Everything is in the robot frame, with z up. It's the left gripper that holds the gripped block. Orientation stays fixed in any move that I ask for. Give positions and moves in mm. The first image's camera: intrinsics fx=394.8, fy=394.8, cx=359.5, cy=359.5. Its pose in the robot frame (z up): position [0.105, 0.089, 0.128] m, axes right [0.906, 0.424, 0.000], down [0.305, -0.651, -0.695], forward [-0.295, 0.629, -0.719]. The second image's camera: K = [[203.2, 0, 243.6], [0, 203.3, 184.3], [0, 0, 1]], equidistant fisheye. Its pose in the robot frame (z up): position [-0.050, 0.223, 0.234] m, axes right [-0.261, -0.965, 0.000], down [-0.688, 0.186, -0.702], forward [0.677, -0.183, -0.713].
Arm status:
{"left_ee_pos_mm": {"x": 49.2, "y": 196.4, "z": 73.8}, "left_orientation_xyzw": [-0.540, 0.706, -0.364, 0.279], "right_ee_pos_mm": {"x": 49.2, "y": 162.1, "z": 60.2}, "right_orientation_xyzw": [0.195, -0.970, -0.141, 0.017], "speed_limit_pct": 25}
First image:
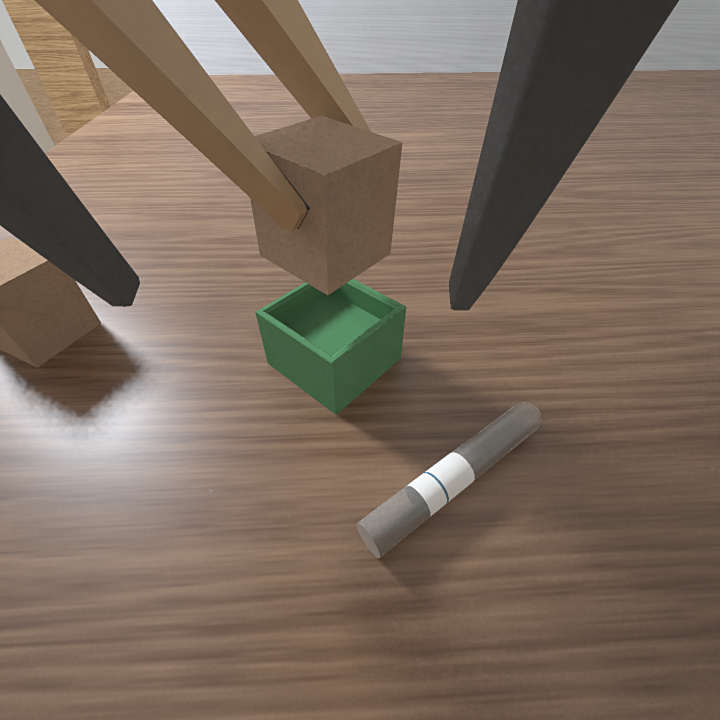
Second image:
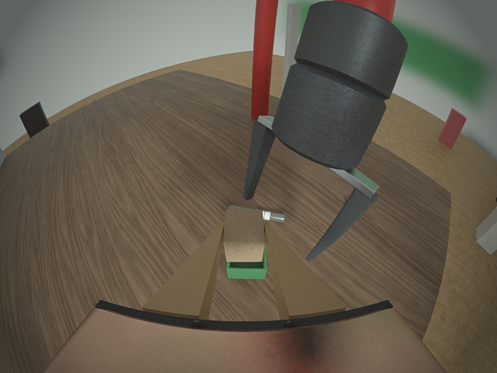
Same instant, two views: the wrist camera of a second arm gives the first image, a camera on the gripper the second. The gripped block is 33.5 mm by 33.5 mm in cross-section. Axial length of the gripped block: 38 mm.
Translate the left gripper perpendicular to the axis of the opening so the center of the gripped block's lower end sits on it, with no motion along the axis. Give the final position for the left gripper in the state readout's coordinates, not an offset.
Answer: {"x": 52.2, "y": 192.5, "z": 73.8}
